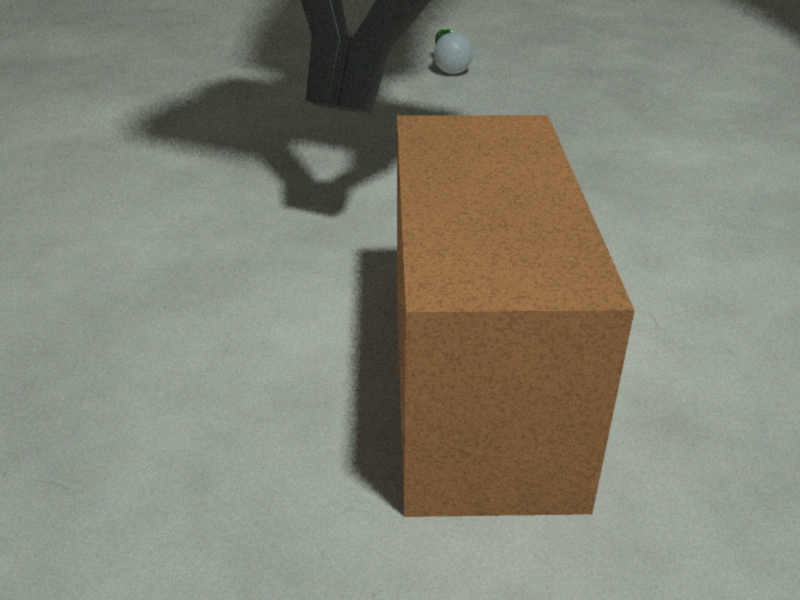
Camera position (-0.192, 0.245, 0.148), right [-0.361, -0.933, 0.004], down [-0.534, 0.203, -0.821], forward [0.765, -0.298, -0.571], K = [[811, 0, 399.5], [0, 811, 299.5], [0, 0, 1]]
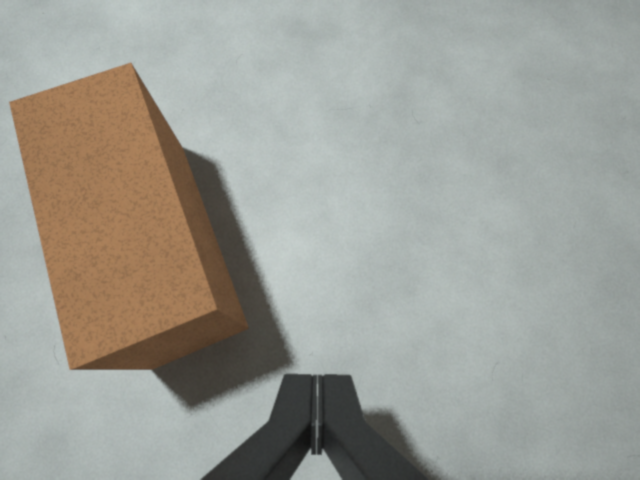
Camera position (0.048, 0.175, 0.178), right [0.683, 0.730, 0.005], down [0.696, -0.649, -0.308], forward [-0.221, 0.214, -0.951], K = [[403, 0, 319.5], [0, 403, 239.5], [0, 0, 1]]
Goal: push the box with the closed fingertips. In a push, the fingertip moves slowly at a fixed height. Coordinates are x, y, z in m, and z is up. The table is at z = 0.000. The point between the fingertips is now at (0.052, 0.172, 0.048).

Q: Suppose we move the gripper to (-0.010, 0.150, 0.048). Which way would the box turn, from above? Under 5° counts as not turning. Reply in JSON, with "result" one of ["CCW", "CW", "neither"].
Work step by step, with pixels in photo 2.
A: The push goes from (317, 387) to (138, 289).
In photo 2, it goes mostly left.
The center of mass is at (141, 227). Projected to the push's height, it's at (119, 208).
The push's line passes below the center of mass.
Pushing left, below the center of mass, turns it clockwise.
Answer: {"result": "CW"}
